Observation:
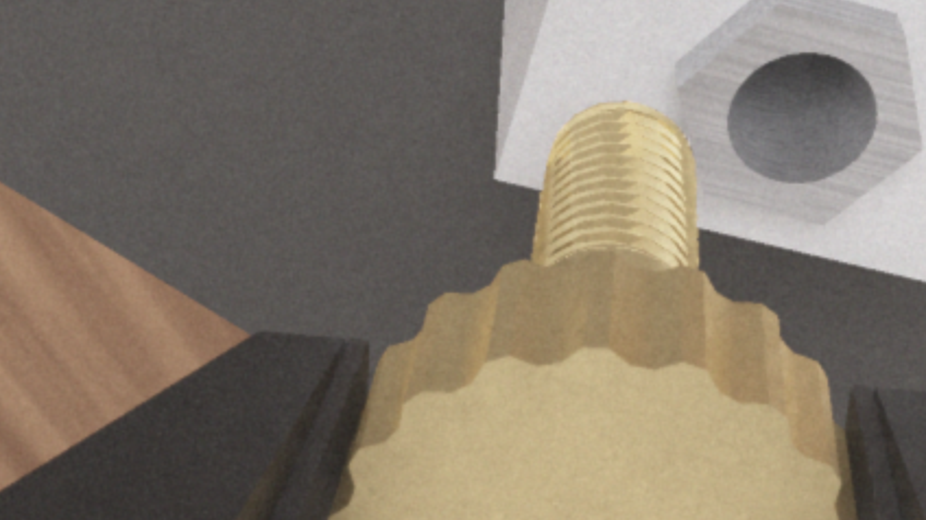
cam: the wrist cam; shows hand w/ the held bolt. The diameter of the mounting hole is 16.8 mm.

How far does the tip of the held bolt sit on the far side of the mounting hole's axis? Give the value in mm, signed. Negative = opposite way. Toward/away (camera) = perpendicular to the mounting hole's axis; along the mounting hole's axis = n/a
-4.2
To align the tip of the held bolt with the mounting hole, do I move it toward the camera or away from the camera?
Away
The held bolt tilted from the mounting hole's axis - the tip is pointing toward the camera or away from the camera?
Away
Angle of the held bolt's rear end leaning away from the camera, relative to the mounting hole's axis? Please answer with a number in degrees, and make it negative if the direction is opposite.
-6
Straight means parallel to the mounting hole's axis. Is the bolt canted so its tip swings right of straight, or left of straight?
Right
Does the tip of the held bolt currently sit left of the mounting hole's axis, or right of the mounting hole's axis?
Left
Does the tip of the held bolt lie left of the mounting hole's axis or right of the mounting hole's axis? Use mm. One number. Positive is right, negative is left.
-20.1
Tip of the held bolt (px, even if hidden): (621, 166)
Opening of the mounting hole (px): (802, 119)
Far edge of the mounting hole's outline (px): (809, 182)
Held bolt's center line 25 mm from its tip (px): (612, 286)
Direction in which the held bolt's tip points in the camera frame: [0.04, -0.50, 0.87]
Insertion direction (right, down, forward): [-0.02, -0.57, 0.82]
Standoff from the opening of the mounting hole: 11.0 mm
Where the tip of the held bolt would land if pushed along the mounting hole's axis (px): (618, 114)
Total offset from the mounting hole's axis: 20.5 mm
